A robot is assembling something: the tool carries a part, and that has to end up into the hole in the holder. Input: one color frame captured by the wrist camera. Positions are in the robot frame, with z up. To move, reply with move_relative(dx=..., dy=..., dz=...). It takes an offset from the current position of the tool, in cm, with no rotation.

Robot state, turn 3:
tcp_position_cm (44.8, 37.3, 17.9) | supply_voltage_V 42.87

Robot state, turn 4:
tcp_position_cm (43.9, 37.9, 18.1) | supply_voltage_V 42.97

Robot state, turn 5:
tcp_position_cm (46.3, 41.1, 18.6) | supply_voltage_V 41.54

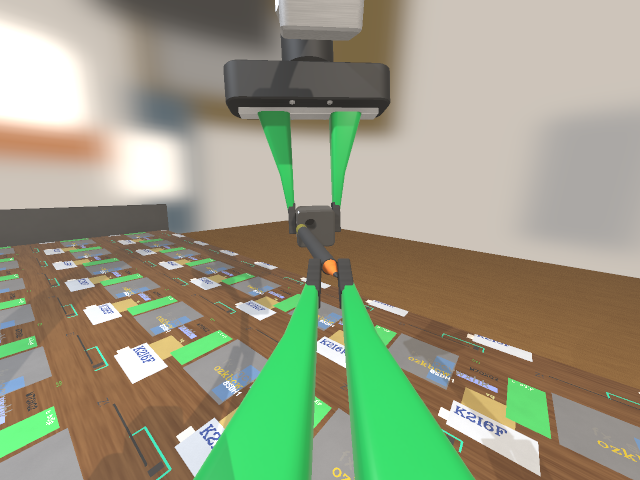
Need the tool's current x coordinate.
46.3
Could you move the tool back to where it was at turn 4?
move_relative(dx=-2.4, dy=-3.2, dz=-0.5)
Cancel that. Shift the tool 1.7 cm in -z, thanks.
move_relative(dx=0.0, dy=0.0, dz=-1.7)
